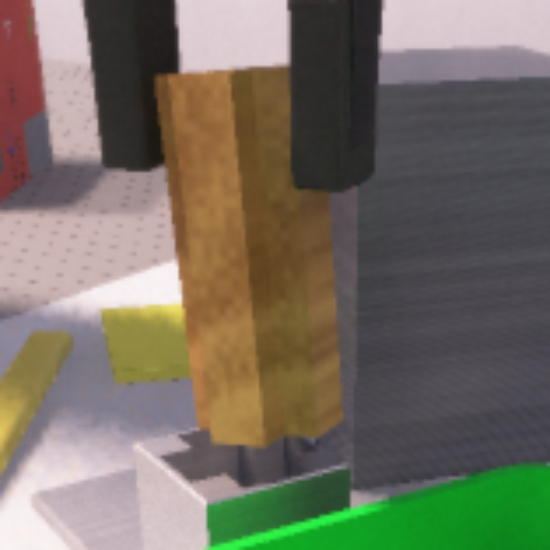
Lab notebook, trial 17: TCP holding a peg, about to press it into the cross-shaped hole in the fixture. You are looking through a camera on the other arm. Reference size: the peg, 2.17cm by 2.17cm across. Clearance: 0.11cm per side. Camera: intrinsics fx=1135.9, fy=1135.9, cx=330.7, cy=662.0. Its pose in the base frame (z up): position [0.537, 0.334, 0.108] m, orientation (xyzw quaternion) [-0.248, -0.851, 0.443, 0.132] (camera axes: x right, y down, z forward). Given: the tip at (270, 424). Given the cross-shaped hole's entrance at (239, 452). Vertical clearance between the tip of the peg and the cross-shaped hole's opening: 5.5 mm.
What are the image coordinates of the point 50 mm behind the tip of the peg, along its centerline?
(237, 79)
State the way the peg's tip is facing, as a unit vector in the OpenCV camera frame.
[0.07, 0.88, 0.48]
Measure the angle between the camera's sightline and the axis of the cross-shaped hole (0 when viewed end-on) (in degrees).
66°
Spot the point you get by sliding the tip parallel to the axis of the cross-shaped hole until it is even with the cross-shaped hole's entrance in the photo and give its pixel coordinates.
(271, 455)
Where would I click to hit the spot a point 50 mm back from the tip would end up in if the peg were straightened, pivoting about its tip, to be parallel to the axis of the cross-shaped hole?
(261, 82)
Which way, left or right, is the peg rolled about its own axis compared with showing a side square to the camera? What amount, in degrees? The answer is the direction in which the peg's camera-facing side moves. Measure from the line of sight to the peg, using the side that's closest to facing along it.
left, 29°
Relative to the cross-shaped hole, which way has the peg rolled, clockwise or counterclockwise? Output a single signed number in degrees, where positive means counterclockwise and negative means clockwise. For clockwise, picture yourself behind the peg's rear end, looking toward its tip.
33
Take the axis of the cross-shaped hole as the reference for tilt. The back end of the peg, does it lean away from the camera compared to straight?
Yes
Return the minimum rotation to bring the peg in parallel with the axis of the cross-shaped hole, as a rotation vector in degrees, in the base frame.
[-7, 0, 0]
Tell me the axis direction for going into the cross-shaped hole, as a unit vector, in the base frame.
[0.00, 0.00, -1.00]
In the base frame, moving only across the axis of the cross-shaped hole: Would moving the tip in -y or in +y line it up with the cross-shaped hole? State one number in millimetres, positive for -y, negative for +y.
3.7
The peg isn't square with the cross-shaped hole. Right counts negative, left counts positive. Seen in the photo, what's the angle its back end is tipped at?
4°
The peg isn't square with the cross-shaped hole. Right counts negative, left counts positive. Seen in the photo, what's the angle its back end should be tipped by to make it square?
-4°
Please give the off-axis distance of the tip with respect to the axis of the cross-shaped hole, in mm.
5.4 mm
